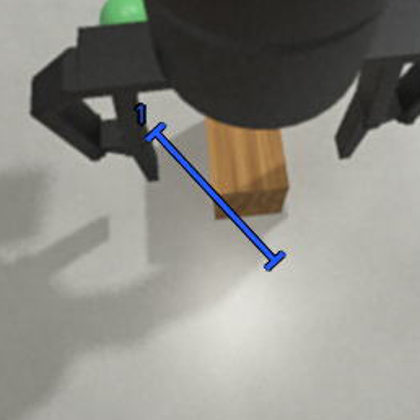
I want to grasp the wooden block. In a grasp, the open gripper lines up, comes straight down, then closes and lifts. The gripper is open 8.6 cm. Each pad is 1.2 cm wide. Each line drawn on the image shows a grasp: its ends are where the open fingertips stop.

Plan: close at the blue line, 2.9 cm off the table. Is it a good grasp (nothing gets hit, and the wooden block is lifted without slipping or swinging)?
No
